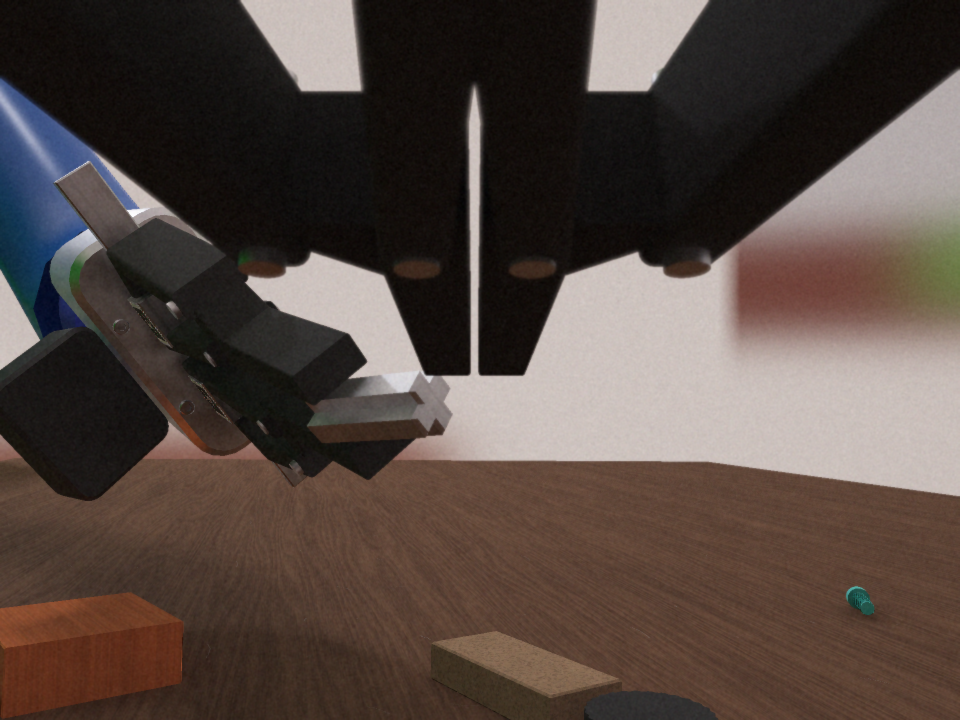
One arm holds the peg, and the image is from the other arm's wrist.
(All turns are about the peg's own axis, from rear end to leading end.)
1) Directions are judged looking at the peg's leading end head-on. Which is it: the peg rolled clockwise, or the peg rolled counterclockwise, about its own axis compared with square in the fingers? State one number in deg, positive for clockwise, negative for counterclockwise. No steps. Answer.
-8

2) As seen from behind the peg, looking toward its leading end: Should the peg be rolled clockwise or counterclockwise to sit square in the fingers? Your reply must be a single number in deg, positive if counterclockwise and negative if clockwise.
8

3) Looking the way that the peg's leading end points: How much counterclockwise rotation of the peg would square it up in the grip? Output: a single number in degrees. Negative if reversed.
8
